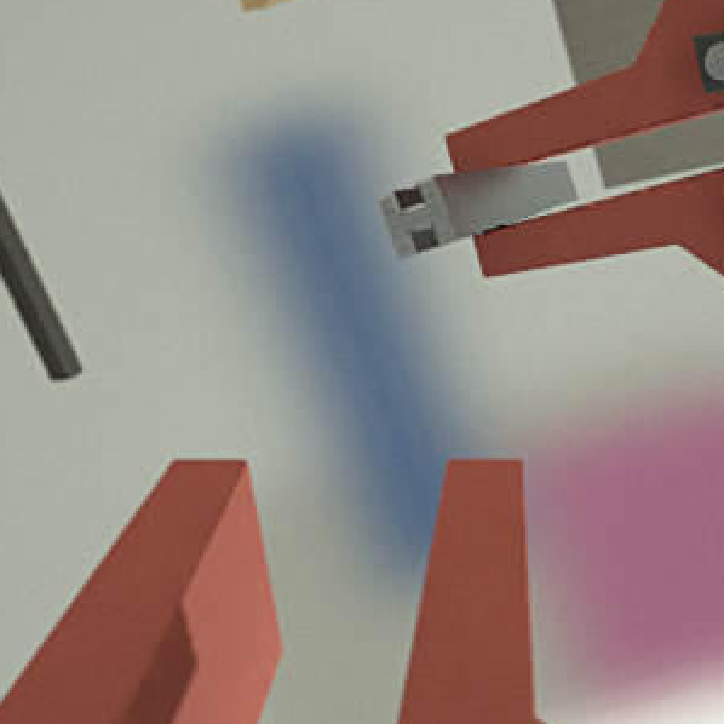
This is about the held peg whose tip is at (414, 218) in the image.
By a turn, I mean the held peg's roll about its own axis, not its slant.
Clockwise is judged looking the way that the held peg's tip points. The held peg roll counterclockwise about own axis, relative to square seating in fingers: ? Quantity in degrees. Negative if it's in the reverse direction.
-5
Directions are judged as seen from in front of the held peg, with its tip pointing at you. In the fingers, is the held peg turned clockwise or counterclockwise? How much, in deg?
Counterclockwise, 5°
